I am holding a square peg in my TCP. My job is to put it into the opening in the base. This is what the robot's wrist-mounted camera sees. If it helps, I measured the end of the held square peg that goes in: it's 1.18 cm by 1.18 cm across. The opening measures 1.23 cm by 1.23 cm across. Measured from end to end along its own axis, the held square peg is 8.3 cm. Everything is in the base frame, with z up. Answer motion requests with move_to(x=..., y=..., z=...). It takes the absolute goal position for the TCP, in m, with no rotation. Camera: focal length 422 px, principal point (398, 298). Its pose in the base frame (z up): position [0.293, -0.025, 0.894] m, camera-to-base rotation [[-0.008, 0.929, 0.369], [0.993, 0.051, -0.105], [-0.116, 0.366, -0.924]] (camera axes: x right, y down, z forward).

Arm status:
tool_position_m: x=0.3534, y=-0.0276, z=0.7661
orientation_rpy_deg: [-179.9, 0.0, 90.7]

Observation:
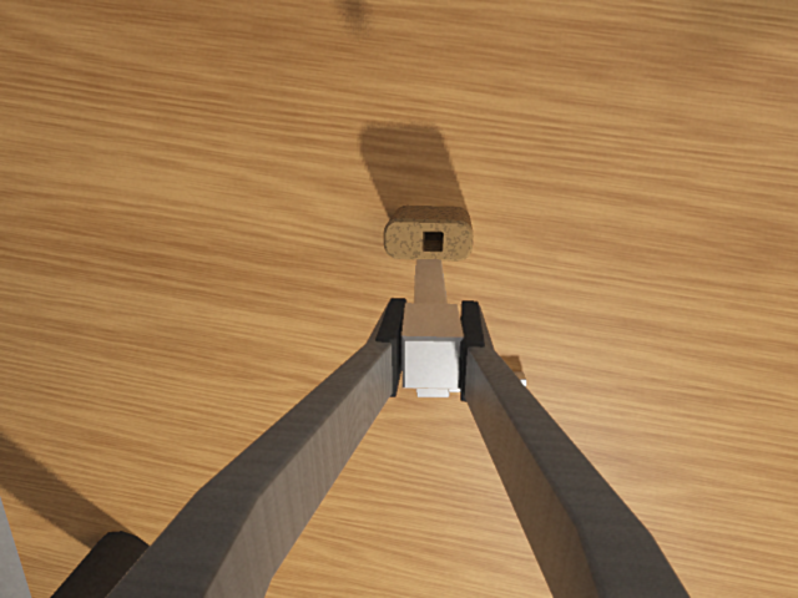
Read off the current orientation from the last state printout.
[-179.9, 0.0, 90.7]
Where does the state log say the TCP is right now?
x=0.3534, y=-0.0276, z=0.7661
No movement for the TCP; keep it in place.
move_to(x=0.3534, y=-0.0276, z=0.7661)
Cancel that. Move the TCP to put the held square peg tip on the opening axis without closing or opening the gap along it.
move_to(x=0.3540, y=-0.0282, z=0.7661)
